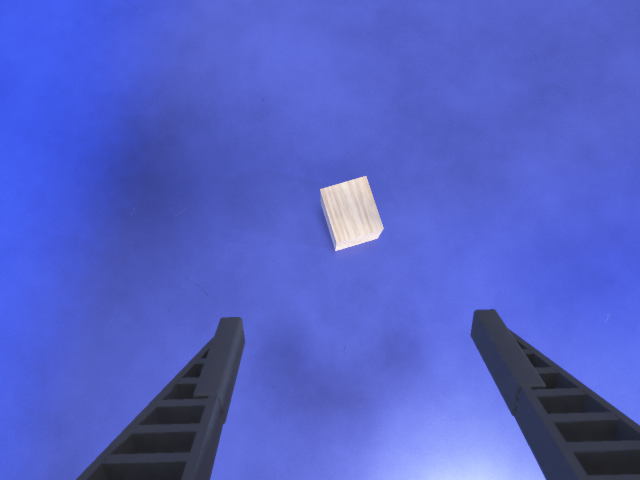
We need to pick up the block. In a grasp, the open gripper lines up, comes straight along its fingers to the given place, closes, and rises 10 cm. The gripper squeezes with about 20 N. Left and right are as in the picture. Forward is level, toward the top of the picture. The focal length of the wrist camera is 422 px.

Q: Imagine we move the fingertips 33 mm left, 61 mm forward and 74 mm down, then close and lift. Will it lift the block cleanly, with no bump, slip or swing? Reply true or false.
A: false

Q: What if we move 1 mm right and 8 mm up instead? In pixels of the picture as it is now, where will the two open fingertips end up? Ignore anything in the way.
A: (243, 330) and (484, 323)

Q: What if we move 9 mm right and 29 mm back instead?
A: (268, 419) and (505, 413)

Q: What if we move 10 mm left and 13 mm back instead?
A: (213, 370) and (444, 363)
